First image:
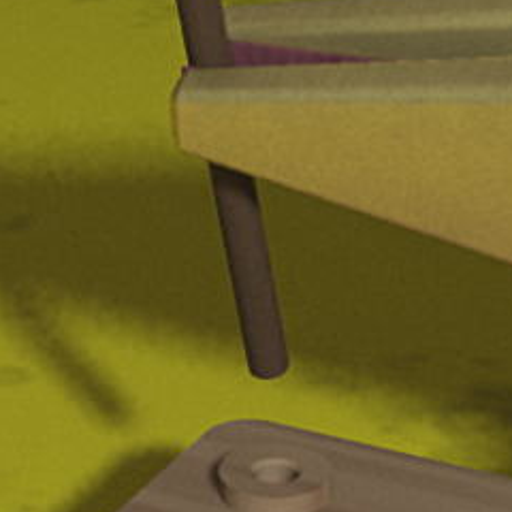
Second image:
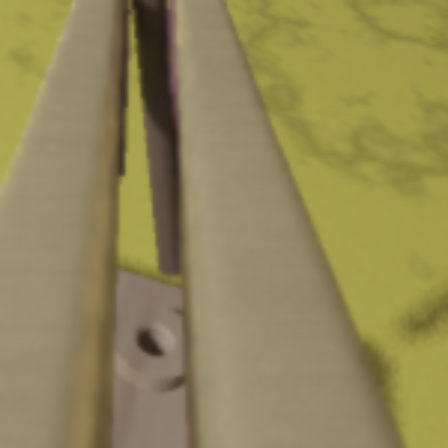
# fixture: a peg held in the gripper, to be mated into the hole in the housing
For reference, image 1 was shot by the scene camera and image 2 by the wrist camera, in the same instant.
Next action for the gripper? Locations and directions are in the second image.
Tilt the peg's tail end 18° right, pivoting on its bottom. Move the peg 0.6 mm toward the camera. Then push it straight in.
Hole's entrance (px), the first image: (275, 470)
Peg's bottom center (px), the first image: (268, 365)
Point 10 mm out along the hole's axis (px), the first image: (276, 382)
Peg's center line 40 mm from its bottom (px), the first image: (207, 49)
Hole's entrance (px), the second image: (155, 339)
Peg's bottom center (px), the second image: (174, 265)
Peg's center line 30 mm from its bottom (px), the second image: (154, 53)
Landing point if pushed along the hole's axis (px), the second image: (153, 334)
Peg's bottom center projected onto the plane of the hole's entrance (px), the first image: (268, 470)
